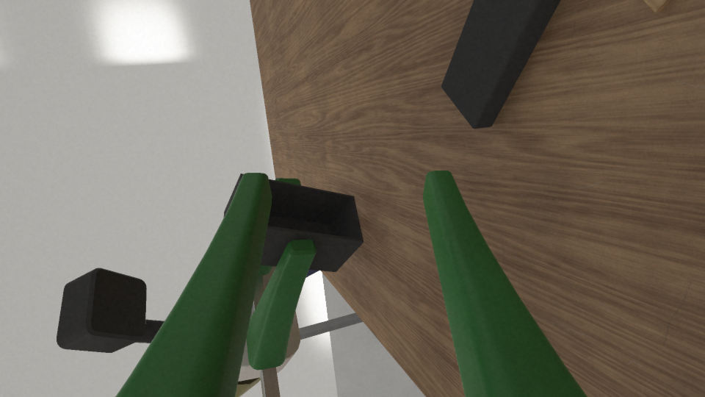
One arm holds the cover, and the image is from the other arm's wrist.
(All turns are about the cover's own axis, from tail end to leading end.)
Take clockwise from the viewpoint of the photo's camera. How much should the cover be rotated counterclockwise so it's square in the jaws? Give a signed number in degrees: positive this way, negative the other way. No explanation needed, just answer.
6.3

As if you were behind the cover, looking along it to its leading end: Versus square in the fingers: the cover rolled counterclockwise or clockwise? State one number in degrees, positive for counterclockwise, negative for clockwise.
6.3
